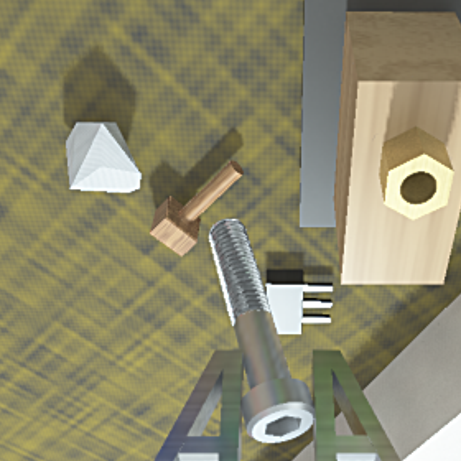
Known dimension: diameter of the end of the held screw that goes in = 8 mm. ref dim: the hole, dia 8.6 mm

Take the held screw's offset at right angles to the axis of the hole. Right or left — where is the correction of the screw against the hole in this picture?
Right

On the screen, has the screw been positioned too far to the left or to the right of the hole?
It has been positioned too far to the left.

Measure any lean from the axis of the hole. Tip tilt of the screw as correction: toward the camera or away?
As correction, the tip should be tilted 11° away from the camera.

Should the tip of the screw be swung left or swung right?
It should be swung right.

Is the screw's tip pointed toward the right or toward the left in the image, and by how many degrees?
Toward the left, 13°
